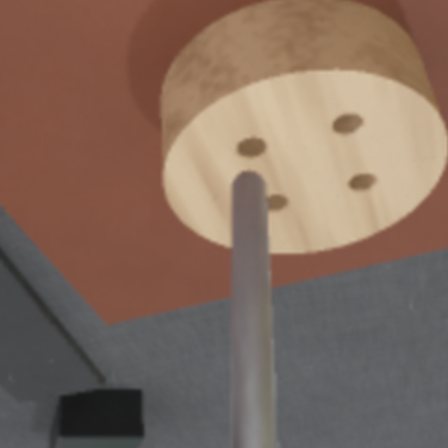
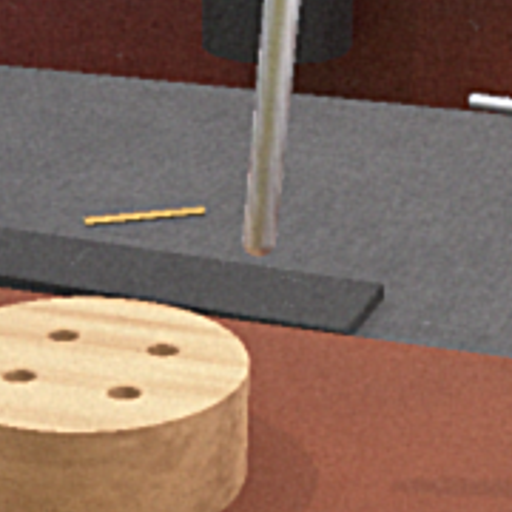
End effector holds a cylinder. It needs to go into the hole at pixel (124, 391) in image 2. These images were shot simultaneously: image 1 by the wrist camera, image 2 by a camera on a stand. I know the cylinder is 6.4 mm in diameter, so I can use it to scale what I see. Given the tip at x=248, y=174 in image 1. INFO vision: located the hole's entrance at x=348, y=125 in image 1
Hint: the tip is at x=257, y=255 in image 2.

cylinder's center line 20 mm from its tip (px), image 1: x=250, y=267
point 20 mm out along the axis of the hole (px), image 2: x=123, y=292
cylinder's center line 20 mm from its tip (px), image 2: x=267, y=152
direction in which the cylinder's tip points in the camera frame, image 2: [-0.06, 0.96, 0.29]
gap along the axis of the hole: 23.0 mm
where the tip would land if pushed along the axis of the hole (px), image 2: x=254, y=367
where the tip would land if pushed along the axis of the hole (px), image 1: x=237, y=85
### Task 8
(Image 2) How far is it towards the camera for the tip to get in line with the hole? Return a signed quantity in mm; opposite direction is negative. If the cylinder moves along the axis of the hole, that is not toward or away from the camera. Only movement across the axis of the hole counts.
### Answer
12.4
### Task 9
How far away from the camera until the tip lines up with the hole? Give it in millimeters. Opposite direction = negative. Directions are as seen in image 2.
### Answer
-12.4
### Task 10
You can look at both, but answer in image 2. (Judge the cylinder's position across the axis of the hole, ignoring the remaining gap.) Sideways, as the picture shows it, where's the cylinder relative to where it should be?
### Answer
Too far right
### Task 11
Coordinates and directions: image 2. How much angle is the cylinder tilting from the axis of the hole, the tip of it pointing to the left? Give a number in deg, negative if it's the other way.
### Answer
4
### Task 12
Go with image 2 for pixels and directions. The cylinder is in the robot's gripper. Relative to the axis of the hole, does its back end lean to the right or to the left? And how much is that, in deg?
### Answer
4 degrees right
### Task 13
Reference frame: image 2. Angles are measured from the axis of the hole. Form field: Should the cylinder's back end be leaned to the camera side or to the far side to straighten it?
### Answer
The back end should be leaned 3° to the camera side.
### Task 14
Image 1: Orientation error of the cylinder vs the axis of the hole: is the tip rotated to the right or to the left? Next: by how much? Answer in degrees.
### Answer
4 degrees right
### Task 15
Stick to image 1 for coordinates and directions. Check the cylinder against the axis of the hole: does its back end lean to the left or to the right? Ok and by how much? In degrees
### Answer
4 degrees left
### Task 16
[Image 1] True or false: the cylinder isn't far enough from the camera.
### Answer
True
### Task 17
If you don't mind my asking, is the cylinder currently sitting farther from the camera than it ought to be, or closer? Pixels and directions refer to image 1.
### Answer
closer
